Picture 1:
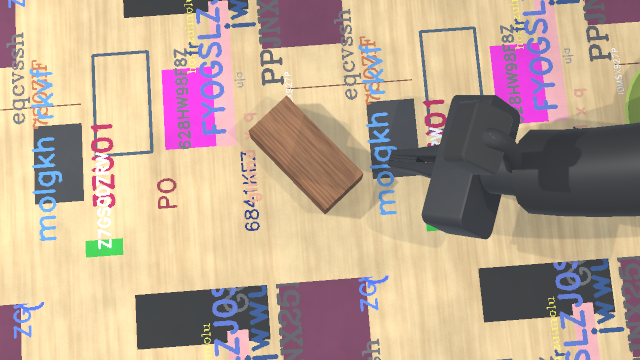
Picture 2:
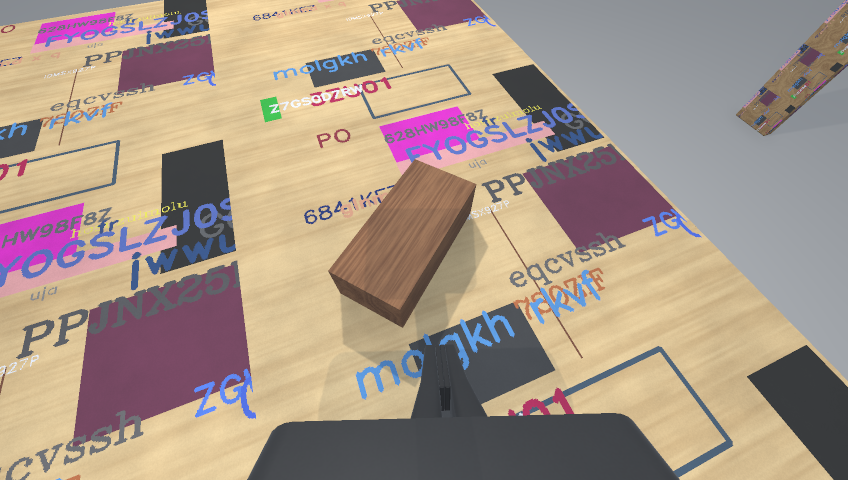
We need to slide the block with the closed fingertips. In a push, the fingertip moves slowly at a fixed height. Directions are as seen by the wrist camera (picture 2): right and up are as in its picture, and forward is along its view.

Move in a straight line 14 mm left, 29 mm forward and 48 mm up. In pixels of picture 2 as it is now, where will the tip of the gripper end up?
(415, 259)

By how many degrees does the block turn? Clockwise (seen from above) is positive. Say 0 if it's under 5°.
15

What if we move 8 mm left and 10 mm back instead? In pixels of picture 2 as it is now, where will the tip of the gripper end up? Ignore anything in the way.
(424, 362)
